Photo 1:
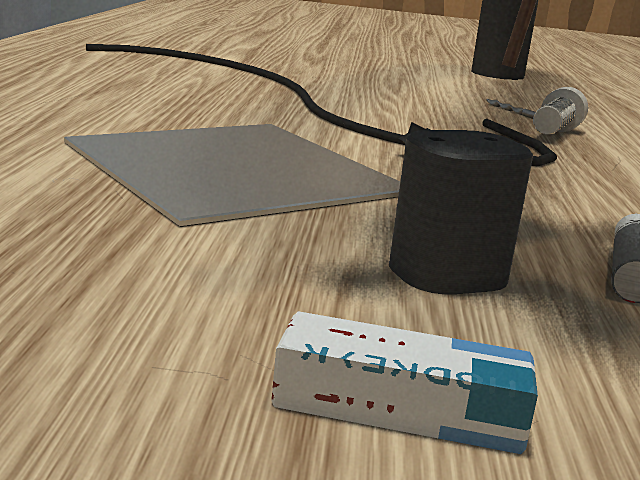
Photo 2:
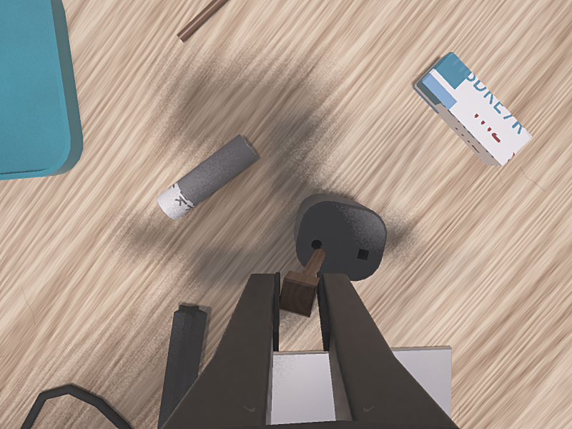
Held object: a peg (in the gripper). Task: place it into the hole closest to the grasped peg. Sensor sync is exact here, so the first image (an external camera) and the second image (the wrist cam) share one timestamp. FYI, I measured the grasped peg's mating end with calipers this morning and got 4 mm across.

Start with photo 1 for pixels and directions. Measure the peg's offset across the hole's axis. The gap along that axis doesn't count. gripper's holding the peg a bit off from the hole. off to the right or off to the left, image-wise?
to the right
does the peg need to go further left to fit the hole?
yes
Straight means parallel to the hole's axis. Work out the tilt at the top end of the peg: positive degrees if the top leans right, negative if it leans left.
+8°
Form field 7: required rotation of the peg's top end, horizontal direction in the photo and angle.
Left, 8°
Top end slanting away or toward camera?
away
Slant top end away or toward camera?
toward
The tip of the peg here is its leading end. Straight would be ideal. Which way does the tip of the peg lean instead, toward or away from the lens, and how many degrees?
Toward the lens, 7°
